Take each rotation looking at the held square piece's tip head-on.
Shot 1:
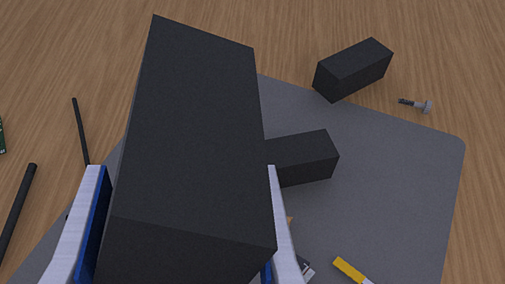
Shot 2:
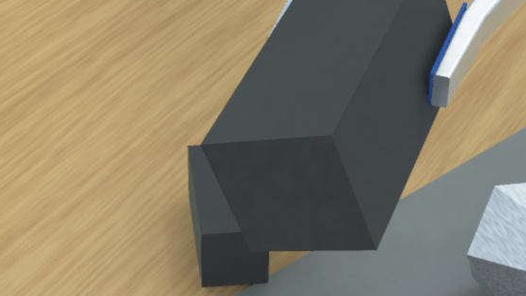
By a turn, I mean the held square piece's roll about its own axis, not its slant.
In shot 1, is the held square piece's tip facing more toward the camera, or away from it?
Away

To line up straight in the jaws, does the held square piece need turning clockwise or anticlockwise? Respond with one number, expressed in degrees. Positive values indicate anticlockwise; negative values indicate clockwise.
-20

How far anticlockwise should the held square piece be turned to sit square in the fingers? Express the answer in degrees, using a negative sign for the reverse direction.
-20

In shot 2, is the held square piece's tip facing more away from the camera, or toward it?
Toward
